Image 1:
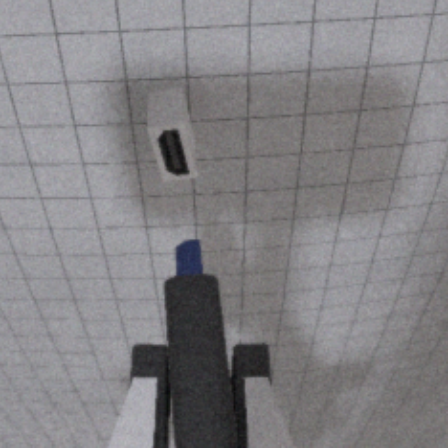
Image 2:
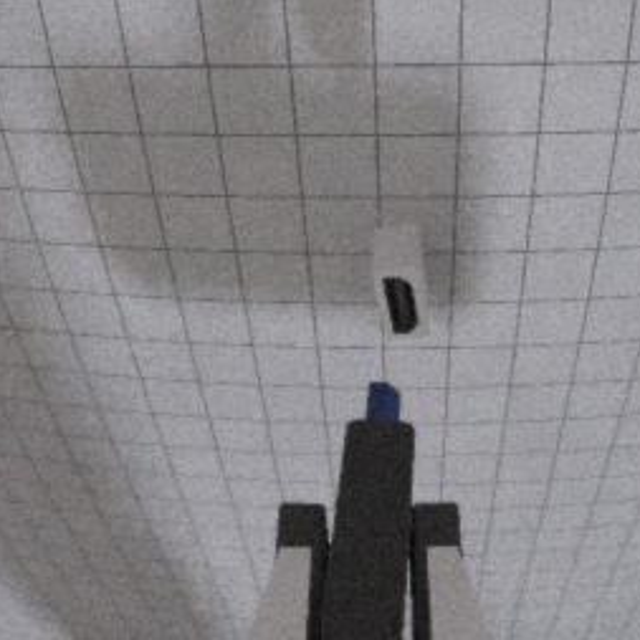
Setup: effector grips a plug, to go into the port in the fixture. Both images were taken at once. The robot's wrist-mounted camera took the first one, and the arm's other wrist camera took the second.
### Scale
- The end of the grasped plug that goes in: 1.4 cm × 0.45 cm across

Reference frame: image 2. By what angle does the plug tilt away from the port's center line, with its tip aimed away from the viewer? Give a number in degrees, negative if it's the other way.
+2
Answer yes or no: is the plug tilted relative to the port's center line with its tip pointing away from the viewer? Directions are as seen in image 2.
yes
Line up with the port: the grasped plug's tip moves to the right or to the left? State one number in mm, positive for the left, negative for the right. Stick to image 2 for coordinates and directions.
-2
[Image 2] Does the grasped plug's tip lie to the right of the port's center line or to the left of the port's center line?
left
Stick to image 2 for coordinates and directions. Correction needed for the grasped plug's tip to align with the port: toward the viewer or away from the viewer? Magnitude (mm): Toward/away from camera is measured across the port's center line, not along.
3 mm away
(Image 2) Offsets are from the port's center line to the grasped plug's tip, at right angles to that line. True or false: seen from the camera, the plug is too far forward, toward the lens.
True
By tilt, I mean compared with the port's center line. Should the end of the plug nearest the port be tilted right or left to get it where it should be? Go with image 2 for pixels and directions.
left
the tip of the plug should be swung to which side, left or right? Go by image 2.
left
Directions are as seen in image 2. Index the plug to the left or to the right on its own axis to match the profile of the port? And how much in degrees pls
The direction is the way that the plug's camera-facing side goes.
9° left
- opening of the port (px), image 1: (172, 153)
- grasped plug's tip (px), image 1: (187, 259)
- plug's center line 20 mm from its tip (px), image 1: (196, 355)
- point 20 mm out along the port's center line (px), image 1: (174, 231)
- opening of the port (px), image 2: (401, 306)
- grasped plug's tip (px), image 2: (384, 411)
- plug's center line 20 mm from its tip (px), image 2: (374, 526)
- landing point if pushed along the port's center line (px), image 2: (387, 293)
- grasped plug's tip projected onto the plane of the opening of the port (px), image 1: (184, 163)
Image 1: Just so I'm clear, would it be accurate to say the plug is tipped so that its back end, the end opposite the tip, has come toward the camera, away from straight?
No
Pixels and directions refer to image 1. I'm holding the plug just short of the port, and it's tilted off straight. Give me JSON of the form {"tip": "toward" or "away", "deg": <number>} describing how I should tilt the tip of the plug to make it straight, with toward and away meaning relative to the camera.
{"tip": "away", "deg": 2}
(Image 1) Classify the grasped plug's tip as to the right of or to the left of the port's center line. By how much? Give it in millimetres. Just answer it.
2 mm right
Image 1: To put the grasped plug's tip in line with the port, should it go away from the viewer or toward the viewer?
toward
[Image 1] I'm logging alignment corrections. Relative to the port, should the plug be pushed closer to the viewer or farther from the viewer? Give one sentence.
It should be pushed closer to the viewer.
